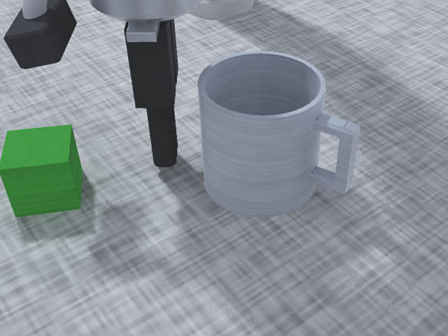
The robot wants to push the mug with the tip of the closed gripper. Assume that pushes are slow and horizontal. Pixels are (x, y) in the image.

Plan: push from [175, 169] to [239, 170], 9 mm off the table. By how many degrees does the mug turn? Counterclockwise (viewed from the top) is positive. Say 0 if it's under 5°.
0
